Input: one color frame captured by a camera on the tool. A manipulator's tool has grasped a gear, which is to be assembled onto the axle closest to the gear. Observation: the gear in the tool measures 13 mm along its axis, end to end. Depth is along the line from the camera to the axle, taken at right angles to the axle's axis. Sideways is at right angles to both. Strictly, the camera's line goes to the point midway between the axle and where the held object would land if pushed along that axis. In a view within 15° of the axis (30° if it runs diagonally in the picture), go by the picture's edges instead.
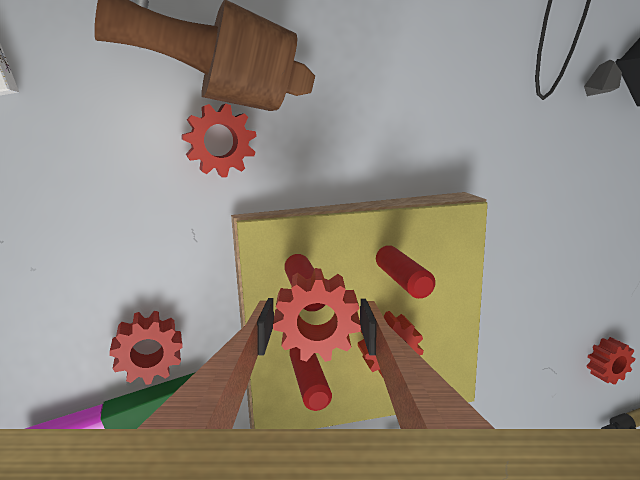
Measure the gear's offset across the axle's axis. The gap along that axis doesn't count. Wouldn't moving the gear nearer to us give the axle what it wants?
Yes
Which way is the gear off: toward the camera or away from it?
Away from the camera, 1.3 mm.
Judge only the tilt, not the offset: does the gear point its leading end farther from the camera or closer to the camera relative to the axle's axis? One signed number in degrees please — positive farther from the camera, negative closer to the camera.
5.2
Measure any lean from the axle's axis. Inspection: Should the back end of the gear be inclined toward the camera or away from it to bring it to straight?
The back end should be inclined 5.2° away from the camera.
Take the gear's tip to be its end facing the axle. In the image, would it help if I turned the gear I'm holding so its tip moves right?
No
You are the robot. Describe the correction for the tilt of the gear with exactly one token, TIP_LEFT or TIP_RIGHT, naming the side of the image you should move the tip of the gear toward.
TIP_LEFT
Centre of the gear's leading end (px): [316, 307]
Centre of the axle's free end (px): [314, 298]
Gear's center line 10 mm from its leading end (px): [317, 318]
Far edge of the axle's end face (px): [318, 307]
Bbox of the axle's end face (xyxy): [304, 288, 324, 308]
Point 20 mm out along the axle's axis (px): [326, 321]
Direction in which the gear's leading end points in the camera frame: [-0.03, -0.25, 0.97]
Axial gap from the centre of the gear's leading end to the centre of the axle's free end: 4.6 mm
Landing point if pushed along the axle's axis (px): [314, 302]
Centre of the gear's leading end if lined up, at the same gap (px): [316, 303]
